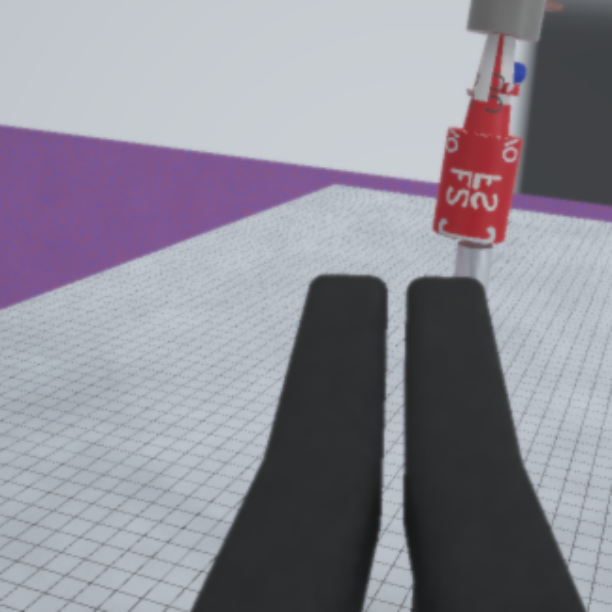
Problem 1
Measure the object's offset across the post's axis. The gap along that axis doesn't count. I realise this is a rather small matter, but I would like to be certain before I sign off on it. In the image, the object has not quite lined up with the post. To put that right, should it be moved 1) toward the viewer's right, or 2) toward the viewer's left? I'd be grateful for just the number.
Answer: 1
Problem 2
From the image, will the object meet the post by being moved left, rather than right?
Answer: No
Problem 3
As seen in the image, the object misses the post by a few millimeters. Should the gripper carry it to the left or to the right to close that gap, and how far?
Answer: To the right, 1.8 mm
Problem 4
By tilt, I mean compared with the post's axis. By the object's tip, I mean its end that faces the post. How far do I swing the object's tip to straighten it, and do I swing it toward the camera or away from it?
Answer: 3°, away from the camera
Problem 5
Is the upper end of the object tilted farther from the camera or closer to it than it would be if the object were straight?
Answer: farther
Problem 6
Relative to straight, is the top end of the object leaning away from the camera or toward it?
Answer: It leans 3 degrees away from the camera.
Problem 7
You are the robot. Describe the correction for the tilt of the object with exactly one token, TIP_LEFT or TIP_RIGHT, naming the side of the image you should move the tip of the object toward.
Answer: TIP_RIGHT
